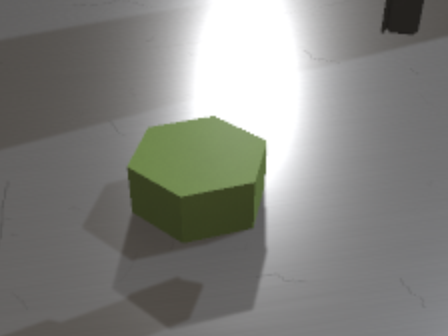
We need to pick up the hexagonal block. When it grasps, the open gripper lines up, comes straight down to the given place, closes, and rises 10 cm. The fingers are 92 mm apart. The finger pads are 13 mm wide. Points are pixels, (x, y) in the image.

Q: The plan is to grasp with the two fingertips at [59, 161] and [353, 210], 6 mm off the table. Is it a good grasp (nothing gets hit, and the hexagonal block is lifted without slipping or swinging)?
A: Yes
